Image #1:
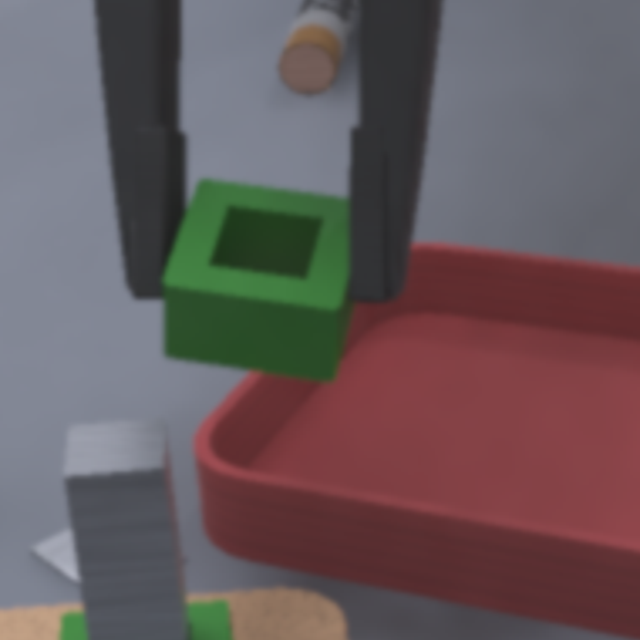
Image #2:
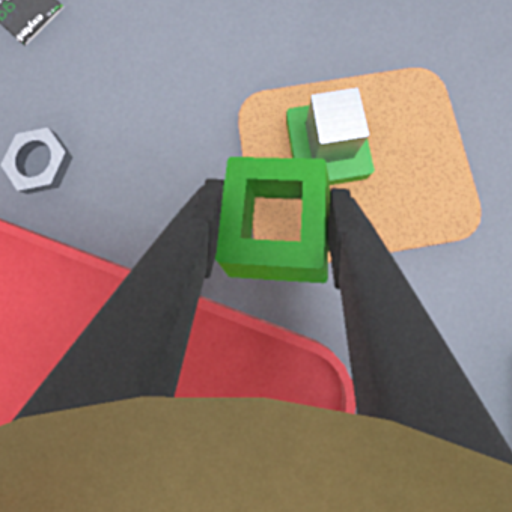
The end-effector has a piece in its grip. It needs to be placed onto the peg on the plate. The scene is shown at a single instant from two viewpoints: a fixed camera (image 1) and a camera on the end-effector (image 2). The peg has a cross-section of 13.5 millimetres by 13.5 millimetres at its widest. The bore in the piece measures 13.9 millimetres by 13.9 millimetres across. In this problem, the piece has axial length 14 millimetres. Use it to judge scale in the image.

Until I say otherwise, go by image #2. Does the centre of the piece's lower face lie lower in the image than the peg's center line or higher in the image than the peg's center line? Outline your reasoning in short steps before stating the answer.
Bottom at (279, 227), peg at (339, 115)
Gap along the axis ≈ 4.4 mm
Pushed straight on, it lands at (279, 228)
Its miss has a component of 113.0 px down in the image
Scale that way ≈ 3.87 px/mm
Offset = 113.0 / 3.87 = 29.2 mm
Answer: lower
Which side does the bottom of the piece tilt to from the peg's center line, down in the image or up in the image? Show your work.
Bottom at (279, 227)
10 mm back along its center line: (274, 214)
If it were straight, that would be at (280, 223)
The difference has a component of 9.9 px up in the image
At about 4.5 px/mm, that's 9.9 / 4.5 = 2.2 mm
Its upper end leans asin(2.2 / 10) = 13° that way, so its bottom points down in the image
Answer: down
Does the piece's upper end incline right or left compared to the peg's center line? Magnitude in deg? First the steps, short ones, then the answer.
Bottom at (279, 227)
10 mm back along its center line: (274, 214)
If it were straight, that would be at (280, 223)
The difference has a component of 5.7 px left
At about 4.17 px/mm, that's 5.7 / 4.17 = 1.4 mm
Its upper end leans asin(1.4 / 10) = 8° that way, so its bottom points right
Answer: 8° left
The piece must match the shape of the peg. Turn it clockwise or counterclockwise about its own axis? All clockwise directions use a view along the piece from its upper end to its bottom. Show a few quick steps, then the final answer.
Across its bottom, its midline runs from (232, 224) to (329, 229)
Matched to the peg, that would run from (231, 236) to (328, 217)
So it's rolled about 13° clockwise
Answer: counterclockwise
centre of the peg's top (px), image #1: (115, 446)
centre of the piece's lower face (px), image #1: (264, 315)
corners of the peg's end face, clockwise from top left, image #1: (68, 425), (164, 417), (163, 468), (63, 476)
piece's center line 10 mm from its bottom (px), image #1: (265, 262)
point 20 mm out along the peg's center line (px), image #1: (97, 316)
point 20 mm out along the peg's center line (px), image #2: (347, 96)
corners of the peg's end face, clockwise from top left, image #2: (311, 95), (357, 88), (368, 135), (320, 143)
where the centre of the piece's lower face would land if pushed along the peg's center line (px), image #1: (267, 342)
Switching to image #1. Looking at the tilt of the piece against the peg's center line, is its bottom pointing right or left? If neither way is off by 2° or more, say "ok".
left
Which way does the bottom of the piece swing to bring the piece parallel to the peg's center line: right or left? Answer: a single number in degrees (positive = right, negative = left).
5
